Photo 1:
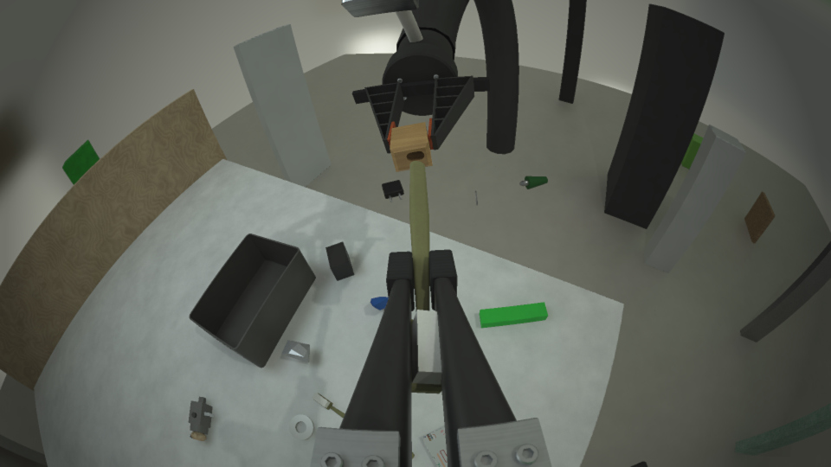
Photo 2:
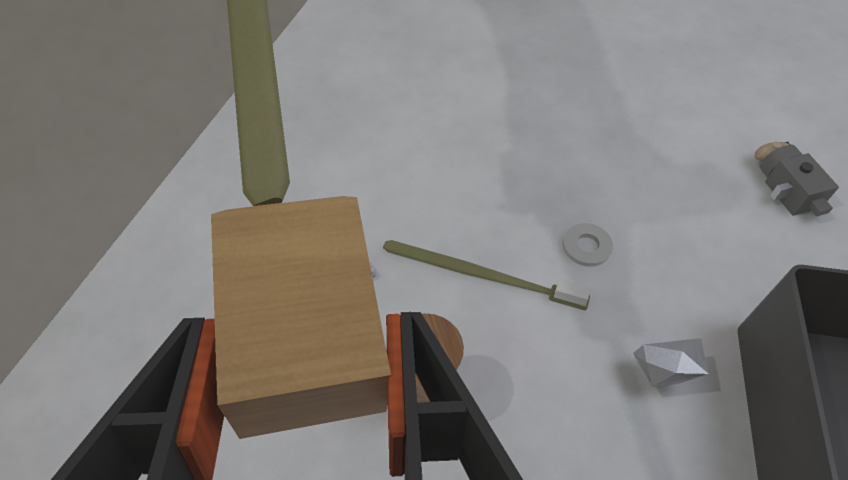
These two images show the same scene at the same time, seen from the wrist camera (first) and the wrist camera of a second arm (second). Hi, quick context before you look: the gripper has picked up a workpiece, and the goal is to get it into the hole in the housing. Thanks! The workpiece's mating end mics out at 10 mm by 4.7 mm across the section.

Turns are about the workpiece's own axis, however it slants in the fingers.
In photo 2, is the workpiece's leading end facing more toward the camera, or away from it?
toward
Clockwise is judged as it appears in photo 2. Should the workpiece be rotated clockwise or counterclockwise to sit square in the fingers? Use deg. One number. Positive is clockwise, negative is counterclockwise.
14
